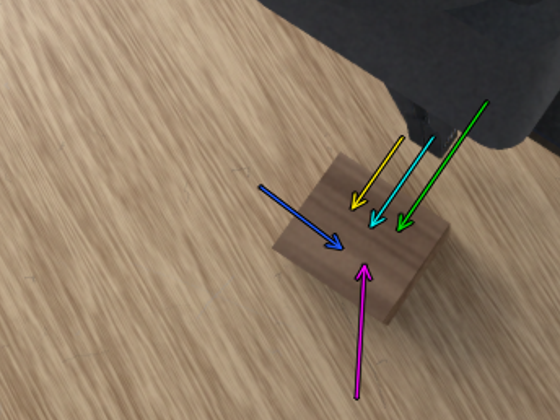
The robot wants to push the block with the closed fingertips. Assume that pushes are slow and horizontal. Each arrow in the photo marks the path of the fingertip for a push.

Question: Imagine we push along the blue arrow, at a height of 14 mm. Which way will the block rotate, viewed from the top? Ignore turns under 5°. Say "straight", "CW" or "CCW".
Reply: CCW

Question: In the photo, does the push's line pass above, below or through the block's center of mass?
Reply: Below it

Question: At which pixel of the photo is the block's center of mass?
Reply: (364, 241)

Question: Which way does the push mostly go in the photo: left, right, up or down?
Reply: right

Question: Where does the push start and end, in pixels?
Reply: From (260, 187) to (340, 248)
